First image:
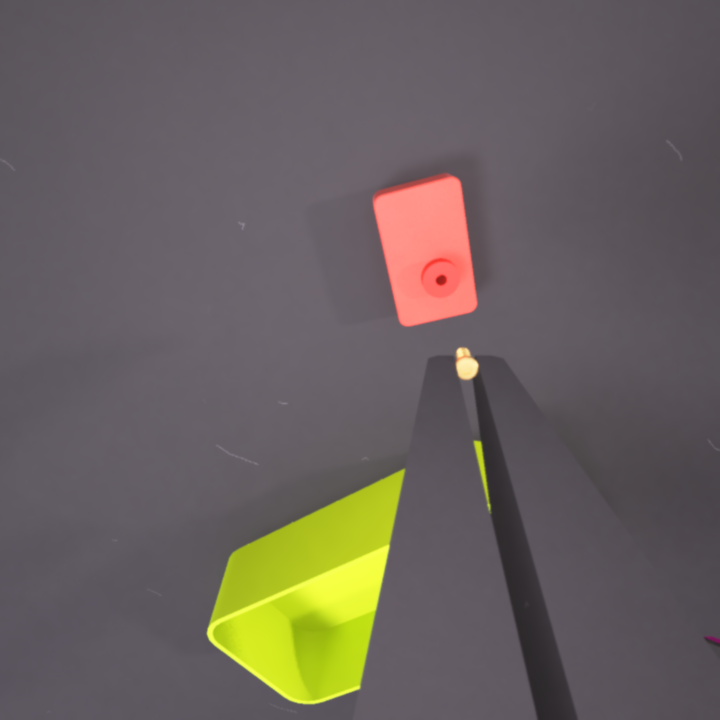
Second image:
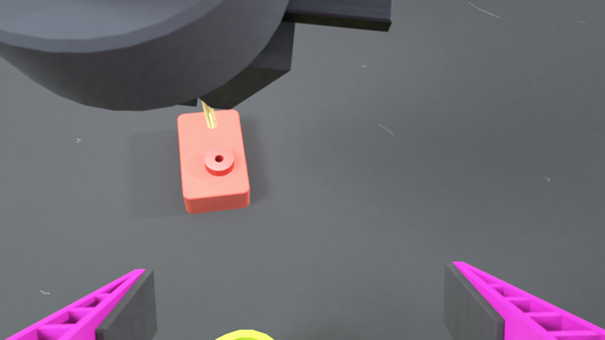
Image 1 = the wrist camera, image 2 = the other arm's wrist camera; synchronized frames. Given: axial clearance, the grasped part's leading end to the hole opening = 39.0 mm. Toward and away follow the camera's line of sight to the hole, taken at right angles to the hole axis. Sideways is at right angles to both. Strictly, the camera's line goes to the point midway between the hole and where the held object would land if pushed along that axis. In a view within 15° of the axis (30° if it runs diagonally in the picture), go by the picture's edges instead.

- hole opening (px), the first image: (441,280)

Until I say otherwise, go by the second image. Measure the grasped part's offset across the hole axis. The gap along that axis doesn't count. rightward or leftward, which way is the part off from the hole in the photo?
leftward

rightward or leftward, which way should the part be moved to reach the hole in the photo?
rightward
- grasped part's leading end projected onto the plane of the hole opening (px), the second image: (218,178)
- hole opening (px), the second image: (219,158)

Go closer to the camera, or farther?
Farther.

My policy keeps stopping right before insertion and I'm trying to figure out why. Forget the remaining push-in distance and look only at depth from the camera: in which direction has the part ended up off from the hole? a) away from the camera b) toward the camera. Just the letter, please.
b
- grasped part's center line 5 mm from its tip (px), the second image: (210,115)
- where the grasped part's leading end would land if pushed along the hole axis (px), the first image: (442,308)

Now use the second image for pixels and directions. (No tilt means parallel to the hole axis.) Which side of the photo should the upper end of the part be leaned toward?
The right.

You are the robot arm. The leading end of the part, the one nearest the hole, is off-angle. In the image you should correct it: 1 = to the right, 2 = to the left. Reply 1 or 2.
2
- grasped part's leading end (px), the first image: (462,353)
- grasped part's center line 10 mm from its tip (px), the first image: (464,361)
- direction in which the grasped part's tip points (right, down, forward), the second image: [0.09, 0.73, 0.68]

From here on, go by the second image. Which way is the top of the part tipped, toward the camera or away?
away

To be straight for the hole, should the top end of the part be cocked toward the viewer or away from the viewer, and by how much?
Toward the viewer, 15°
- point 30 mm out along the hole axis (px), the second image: (215,118)
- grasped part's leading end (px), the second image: (212,125)
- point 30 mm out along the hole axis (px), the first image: (456,309)
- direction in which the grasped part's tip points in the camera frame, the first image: [0.17, -0.24, 0.96]
